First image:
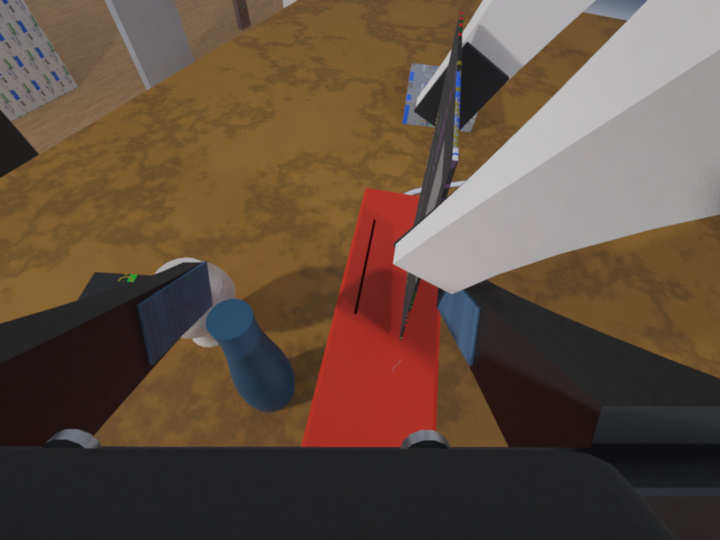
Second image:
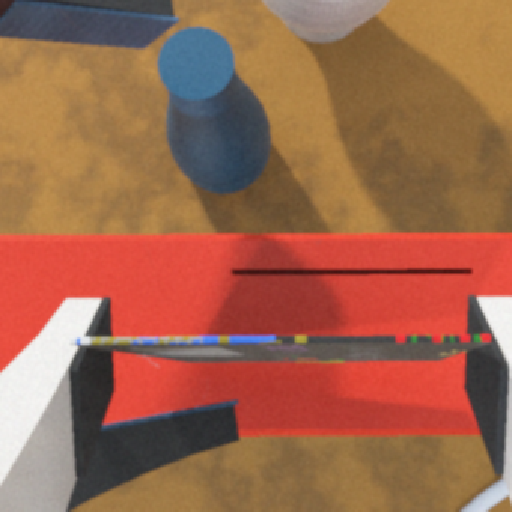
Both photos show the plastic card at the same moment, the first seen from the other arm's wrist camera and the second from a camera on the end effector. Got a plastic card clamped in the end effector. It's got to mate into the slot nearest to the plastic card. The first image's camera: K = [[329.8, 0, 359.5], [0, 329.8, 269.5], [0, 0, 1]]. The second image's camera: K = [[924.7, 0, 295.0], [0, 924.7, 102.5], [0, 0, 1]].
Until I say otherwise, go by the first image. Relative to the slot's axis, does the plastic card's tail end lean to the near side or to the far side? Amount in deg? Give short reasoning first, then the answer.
Tip at (407, 280)
50 mm back along its center line: (428, 196)
If it were straight, that would be at (434, 189)
The difference has a component of 8.2 px to the near side
At about 2.23 px/mm, that's 8.2 / 2.23 = 3.7 mm
Its tail end leans asin(3.7 / 50) = 4° that way, so its tip points to the far side
Answer: Near side, 4°

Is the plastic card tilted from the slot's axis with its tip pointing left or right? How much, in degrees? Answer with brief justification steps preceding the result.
Tip at (407, 280)
50 mm back along its center line: (428, 196)
If it were straight, that would be at (434, 189)
The difference has a component of 5.9 px left
At about 3.39 px/mm, that's 5.9 / 3.39 = 1.7 mm
Its tail end leans asin(1.7 / 50) = 2° that way, so its tip points right
Answer: Right, 2°

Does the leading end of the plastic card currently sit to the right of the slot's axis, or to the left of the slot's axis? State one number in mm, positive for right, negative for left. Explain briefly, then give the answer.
Tip at (407, 280), slot at (366, 261)
Gap along the axis ≈ 4.6 mm
Pushed straight in, it lands at (405, 286)
Its miss has a component of 43.5 px right
Scale that way ≈ 2.25 px/mm
Offset = 43.5 / 2.25 = 19.3 mm
Answer: +19.3

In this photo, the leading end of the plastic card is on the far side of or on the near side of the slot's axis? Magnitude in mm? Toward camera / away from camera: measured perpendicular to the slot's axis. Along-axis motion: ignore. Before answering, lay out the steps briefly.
Tip at (407, 280), slot at (366, 261)
Gap along the axis ≈ 4.6 mm
Pushed straight in, it lands at (405, 286)
Its miss has a component of 16.1 px to the near side
Scale that way ≈ 1.83 px/mm
Offset = 16.1 / 1.83 = 8.8 mm
Answer: Near side, 8.8 mm

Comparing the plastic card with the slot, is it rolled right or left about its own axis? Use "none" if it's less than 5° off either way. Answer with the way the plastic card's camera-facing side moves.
none

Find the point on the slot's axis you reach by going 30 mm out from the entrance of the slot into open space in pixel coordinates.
(371, 215)

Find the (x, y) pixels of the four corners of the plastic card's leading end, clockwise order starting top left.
(412, 232), (414, 233), (401, 337), (399, 336)

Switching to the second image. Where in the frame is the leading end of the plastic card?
(311, 359)

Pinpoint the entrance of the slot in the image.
(352, 271)

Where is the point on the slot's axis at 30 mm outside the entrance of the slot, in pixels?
(362, 258)

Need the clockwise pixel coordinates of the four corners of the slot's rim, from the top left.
(235, 269), (468, 268), (468, 274), (235, 275)

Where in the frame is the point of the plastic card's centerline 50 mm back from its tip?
(296, 350)

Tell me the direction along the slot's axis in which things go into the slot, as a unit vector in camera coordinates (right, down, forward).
[-0.01, 0.26, 0.97]

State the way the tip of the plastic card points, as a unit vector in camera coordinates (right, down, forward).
[0.07, 0.29, 0.95]

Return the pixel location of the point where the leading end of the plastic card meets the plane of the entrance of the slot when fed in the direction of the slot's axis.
(311, 359)
